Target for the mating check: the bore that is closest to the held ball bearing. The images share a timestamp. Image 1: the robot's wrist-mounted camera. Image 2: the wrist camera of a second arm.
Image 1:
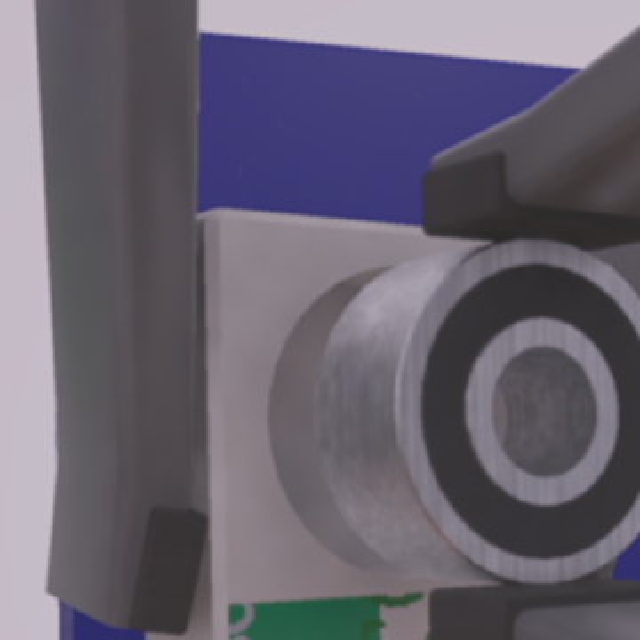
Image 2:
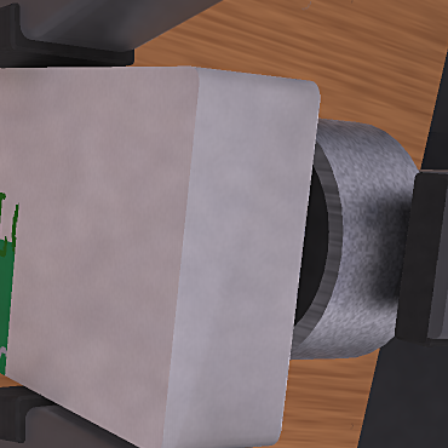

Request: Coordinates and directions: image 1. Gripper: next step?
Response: It's lined up and straight, so guide it straight in.
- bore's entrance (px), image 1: [408, 422]
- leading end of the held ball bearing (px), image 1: [456, 418]
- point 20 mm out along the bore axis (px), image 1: [500, 416]
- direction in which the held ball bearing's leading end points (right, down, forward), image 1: [-0.60, -0.01, 0.80]
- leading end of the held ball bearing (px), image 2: [256, 237]
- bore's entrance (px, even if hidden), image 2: [199, 235]
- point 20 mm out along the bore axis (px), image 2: [300, 238]
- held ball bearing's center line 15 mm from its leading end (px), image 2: [328, 240]
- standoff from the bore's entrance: 10.8 mm
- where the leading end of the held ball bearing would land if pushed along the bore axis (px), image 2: [200, 235]
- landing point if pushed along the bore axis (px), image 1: [408, 421]
